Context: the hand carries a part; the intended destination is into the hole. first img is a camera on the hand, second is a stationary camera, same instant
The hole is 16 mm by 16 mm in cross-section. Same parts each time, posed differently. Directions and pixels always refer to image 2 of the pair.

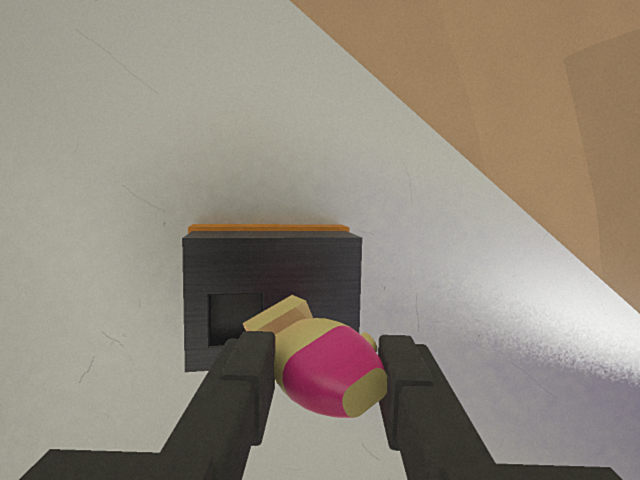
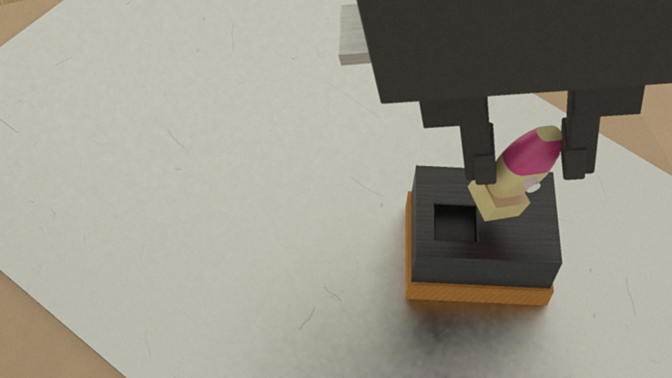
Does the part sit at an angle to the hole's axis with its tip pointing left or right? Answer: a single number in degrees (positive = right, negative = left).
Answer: -16
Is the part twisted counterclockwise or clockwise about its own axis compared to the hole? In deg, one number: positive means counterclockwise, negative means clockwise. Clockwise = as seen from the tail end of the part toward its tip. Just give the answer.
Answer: 23
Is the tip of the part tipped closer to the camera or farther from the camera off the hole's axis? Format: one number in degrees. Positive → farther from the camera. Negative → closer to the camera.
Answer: -9
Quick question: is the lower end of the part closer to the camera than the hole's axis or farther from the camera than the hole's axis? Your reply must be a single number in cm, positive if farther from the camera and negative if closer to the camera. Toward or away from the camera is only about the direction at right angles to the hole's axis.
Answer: 0.39
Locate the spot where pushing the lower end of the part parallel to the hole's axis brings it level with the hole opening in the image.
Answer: (486, 221)
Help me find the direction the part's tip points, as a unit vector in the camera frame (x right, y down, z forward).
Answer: [-0.33, 0.56, 0.76]

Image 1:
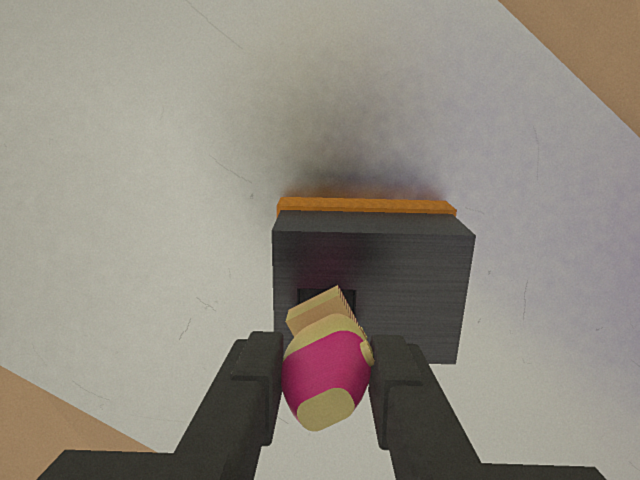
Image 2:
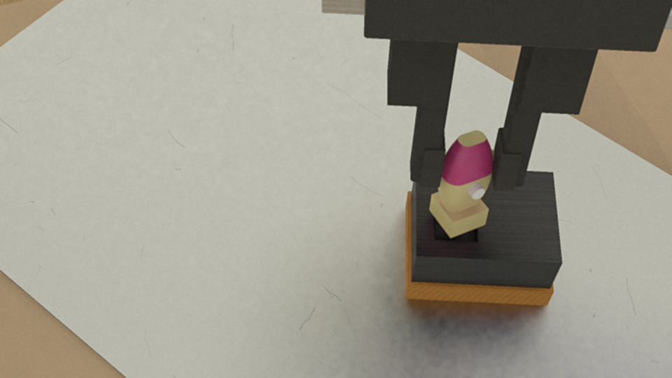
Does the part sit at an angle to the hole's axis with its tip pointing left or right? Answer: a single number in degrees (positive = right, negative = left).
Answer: 2
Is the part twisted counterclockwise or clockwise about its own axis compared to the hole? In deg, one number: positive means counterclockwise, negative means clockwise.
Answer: 29
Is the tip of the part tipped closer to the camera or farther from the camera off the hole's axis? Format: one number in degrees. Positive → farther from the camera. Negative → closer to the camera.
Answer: -10
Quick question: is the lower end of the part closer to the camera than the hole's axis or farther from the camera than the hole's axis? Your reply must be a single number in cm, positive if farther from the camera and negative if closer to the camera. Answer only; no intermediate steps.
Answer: 0.00
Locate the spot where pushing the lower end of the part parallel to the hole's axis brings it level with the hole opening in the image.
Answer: (455, 221)
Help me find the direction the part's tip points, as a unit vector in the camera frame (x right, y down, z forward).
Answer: [-0.03, 0.68, 0.73]

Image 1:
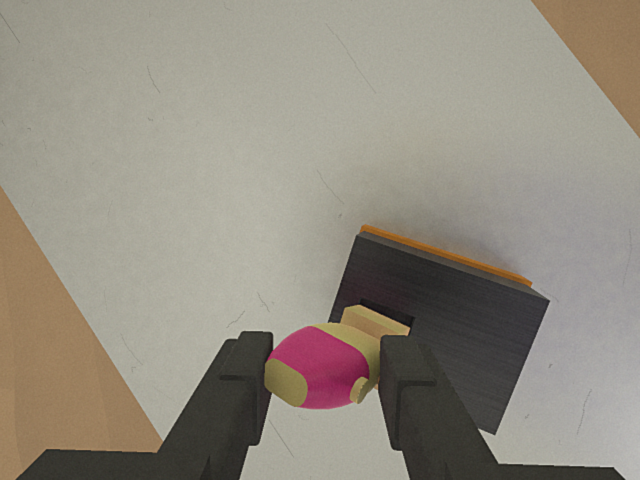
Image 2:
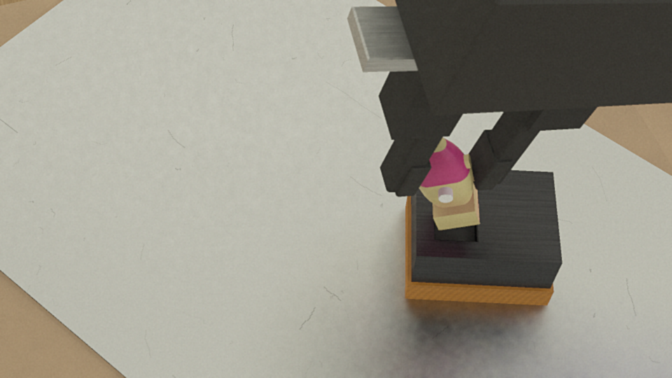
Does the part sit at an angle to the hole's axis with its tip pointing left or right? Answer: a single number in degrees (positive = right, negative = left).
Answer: 20
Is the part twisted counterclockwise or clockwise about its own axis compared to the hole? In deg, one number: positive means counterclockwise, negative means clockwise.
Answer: 1
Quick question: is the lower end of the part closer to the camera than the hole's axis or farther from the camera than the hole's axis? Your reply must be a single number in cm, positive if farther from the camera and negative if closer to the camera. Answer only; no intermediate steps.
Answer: 0.02
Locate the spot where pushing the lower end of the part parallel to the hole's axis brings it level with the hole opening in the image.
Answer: (455, 221)
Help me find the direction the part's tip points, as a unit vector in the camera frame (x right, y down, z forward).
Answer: [0.32, 0.55, 0.78]

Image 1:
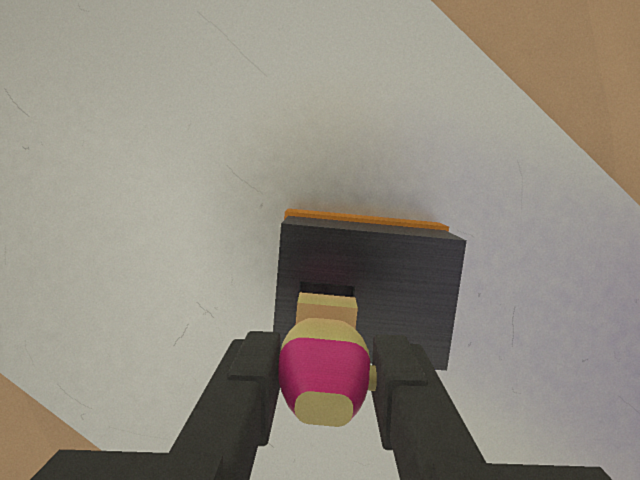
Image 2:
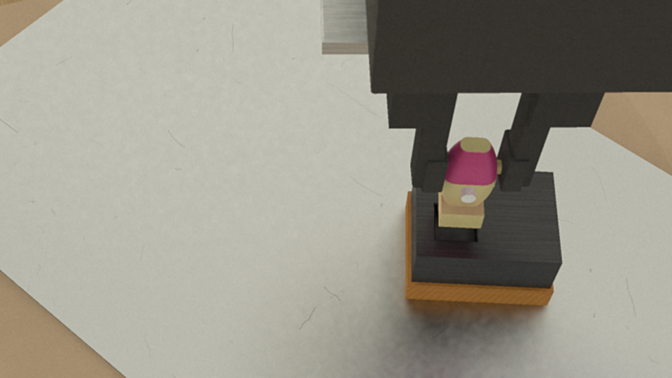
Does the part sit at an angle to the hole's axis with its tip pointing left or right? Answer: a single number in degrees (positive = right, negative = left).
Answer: 0
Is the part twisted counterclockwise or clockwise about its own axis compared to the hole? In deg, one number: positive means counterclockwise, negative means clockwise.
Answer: 0
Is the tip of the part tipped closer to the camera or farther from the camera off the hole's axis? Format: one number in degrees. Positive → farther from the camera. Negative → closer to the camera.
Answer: 0
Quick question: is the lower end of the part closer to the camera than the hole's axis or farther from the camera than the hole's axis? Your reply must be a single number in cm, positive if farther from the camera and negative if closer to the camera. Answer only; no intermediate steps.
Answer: 0.01
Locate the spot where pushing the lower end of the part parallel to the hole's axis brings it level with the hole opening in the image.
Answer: (456, 221)
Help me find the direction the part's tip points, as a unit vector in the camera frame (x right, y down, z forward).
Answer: [-0.02, 0.55, 0.84]

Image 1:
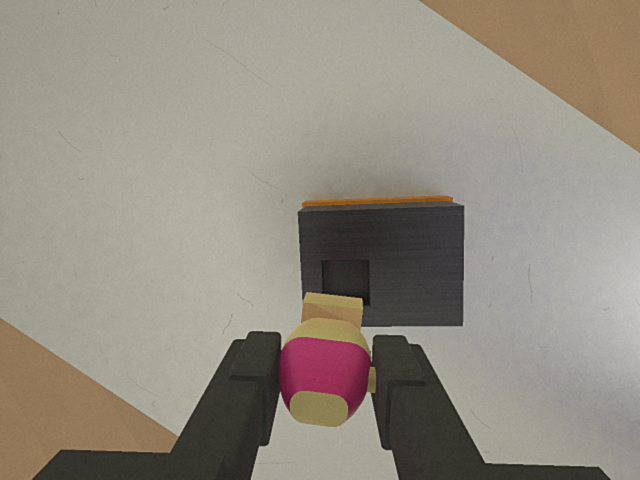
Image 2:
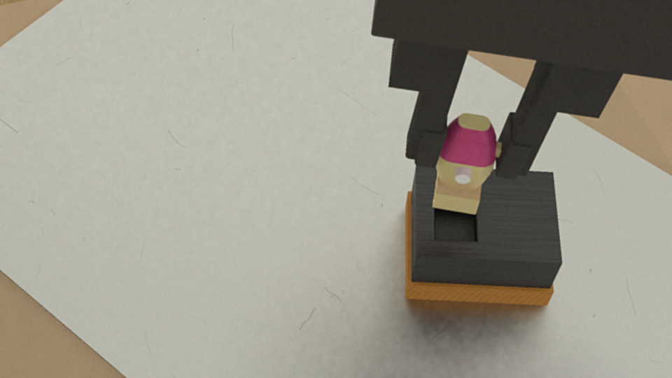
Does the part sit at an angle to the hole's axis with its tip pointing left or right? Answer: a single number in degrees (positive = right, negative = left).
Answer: 0
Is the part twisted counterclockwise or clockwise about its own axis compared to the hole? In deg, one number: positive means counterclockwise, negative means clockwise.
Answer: -8
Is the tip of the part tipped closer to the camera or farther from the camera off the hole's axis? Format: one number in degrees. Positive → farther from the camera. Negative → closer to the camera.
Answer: -1
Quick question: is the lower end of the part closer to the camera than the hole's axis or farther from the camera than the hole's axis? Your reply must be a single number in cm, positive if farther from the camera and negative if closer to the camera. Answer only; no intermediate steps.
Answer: -0.41
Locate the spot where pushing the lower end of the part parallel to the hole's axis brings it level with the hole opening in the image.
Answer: (447, 229)
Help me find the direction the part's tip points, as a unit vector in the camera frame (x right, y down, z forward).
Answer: [-0.03, 0.55, 0.83]
